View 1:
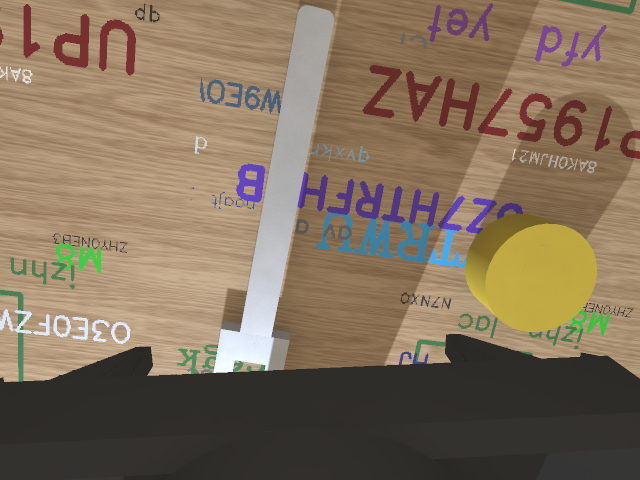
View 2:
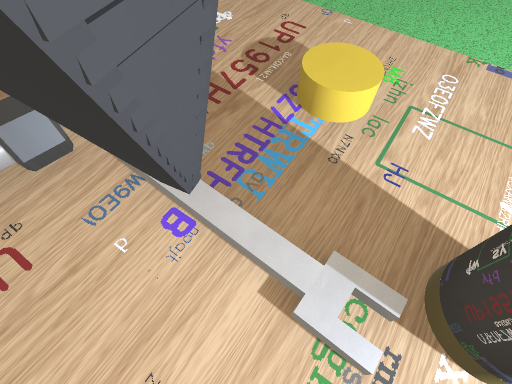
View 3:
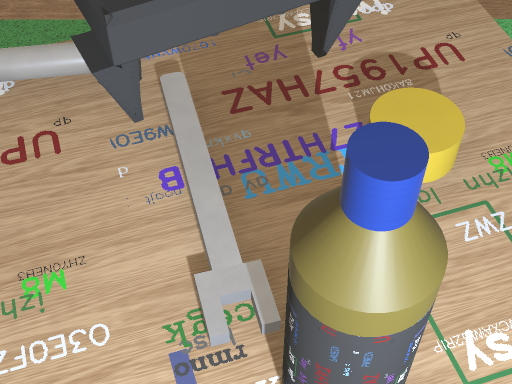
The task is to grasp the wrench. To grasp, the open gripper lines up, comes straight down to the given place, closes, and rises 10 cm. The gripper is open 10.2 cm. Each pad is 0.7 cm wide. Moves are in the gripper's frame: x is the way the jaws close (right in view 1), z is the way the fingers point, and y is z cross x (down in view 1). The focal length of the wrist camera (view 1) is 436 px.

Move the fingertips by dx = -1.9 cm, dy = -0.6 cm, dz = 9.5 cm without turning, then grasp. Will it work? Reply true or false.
false

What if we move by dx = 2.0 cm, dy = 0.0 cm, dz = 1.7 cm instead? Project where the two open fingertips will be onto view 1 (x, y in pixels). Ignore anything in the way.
[218, 332] and [479, 322]
